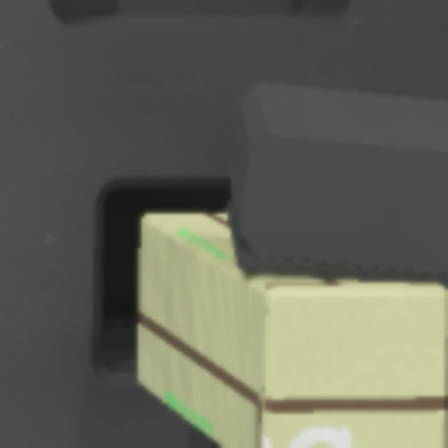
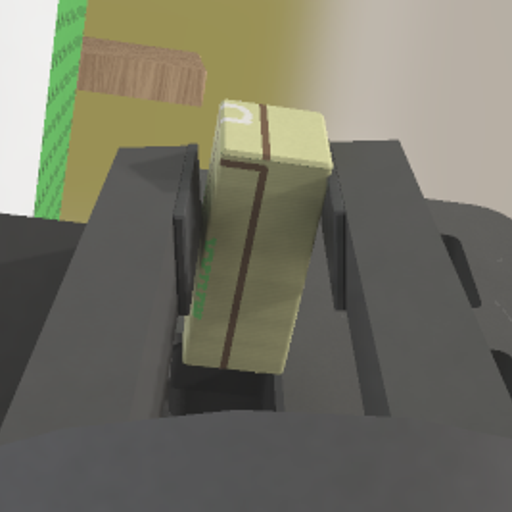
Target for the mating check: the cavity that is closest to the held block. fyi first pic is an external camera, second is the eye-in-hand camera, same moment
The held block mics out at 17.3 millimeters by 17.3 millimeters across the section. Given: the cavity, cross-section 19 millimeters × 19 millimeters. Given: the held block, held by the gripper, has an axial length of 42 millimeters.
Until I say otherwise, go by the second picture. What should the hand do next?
It's lined up and straight, so slide it straight in.
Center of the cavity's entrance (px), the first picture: (194, 281)
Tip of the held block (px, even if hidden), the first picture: (220, 298)
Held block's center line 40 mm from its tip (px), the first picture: (351, 380)
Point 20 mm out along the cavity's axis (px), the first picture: (252, 318)
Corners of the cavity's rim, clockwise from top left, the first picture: (107, 189), (284, 188), (280, 373), (102, 375)
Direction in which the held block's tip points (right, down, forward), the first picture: [-0.18, 0.03, 0.98]
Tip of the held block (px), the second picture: (232, 338)
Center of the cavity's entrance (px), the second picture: (223, 377)
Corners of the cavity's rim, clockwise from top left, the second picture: (173, 336), (273, 347), (278, 421), (168, 410)
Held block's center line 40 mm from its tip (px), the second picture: (272, 142)
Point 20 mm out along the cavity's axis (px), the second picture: (242, 289)
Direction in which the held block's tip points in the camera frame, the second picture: [-0.18, 0.86, 0.47]
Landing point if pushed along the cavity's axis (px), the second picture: (223, 377)
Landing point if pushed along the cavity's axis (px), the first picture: (194, 281)
